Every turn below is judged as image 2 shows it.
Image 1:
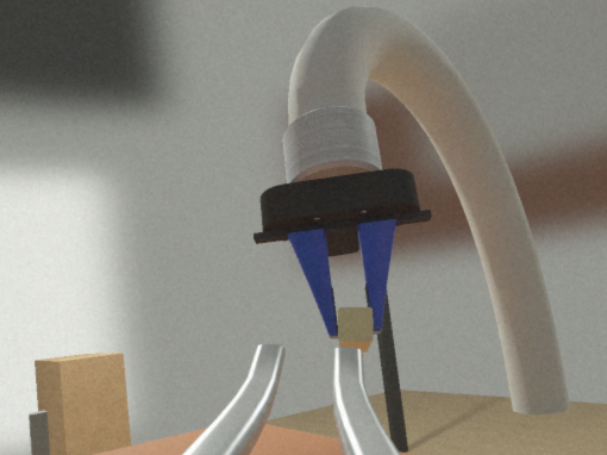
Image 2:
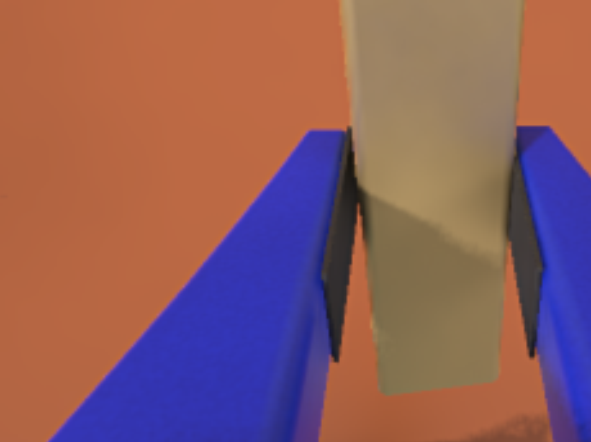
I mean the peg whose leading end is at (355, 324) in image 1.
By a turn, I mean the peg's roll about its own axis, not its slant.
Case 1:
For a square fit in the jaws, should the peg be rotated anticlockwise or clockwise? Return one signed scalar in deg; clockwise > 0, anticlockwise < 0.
7

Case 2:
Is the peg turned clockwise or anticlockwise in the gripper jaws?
anticlockwise
